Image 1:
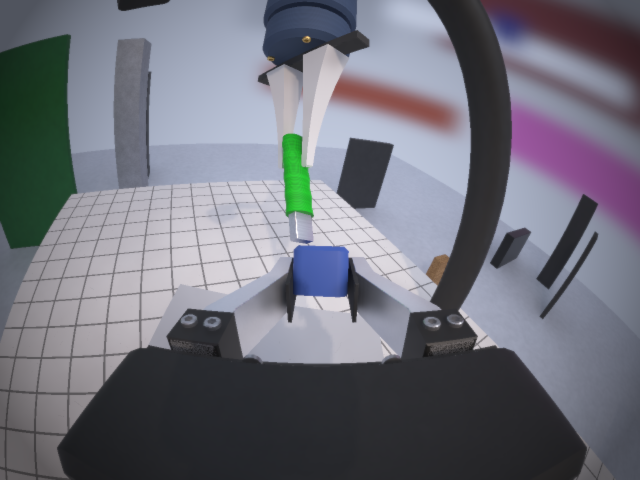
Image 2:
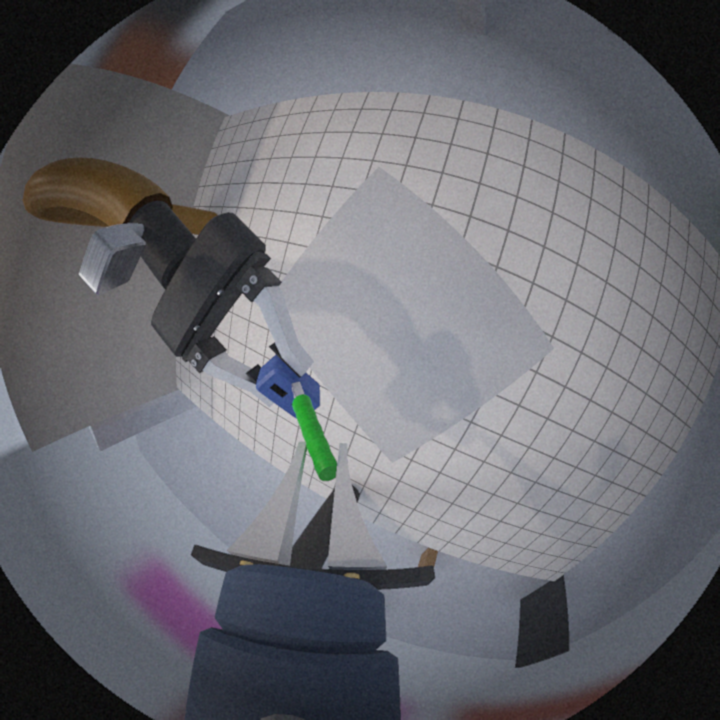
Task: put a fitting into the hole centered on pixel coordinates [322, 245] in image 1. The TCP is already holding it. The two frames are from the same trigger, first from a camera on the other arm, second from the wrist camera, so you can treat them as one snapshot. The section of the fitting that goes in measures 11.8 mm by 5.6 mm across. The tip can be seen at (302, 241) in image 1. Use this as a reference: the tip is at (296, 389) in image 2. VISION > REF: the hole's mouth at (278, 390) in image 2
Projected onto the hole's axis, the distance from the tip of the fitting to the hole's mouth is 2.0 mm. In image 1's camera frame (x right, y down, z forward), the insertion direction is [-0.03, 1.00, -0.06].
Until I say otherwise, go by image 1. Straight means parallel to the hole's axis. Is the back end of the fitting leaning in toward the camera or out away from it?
away

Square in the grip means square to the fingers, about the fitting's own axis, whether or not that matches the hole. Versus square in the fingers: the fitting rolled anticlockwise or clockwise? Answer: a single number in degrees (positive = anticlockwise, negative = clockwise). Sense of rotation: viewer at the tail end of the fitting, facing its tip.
-2.3

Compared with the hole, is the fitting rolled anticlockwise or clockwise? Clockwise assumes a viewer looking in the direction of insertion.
Clockwise

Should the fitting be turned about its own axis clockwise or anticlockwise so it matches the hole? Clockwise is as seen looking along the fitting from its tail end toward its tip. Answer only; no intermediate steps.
Anticlockwise

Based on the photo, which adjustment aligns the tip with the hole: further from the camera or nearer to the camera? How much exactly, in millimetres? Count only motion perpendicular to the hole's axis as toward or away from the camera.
Nearer, 7.5 mm

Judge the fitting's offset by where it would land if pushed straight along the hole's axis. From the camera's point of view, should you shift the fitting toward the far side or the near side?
The near side

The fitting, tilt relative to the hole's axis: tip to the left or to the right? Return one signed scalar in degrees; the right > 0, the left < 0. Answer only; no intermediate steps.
7.3

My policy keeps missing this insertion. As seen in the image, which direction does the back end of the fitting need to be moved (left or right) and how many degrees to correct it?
Right, 7.3 degrees
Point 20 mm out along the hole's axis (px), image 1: (323, 205)
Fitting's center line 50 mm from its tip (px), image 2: (319, 451)
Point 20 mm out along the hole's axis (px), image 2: (275, 411)
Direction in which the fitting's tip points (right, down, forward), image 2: [-0.40, -0.57, 0.71]
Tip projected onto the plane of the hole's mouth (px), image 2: (296, 387)
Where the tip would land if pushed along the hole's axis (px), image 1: (302, 245)

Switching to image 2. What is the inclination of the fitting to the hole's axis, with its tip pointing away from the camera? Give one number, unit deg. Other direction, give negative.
-1.0

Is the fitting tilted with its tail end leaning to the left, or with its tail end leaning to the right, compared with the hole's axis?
Right

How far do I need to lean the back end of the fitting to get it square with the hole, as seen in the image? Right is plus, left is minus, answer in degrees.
-16.6°
